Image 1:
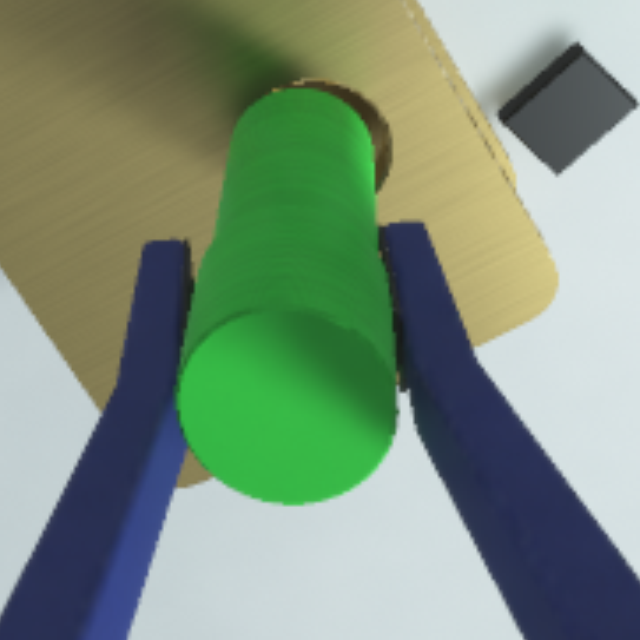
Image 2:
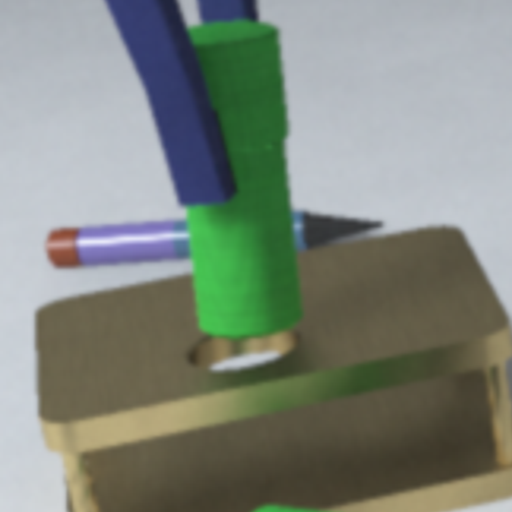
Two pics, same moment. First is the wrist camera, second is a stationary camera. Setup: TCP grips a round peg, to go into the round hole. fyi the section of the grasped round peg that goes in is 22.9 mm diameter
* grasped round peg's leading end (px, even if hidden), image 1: (301, 152)
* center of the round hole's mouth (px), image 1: (314, 151)
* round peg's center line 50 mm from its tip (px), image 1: (290, 326)
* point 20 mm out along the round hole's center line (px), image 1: (324, 215)
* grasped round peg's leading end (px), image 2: (252, 325)
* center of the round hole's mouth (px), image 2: (242, 345)
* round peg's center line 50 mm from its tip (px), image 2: (227, 107)
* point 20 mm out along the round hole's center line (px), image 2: (226, 262)
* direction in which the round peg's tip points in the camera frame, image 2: [0.05, 0.95, 0.29]
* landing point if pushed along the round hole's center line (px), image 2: (255, 341)
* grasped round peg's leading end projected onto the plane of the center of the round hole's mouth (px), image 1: (299, 140)

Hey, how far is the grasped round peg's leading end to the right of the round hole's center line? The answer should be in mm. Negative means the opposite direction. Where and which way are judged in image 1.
-2.1

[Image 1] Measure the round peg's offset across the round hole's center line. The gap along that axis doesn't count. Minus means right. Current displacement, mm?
2.1 mm

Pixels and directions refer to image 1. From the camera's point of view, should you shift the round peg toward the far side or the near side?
The far side

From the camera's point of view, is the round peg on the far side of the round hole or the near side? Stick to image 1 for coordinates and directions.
The near side

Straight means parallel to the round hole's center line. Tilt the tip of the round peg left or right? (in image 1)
Left

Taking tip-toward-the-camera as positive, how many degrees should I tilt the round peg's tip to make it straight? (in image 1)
3.1 degrees

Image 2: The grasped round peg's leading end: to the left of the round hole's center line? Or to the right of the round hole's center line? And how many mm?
right, 2.9 mm

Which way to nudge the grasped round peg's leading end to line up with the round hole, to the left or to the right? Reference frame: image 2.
left
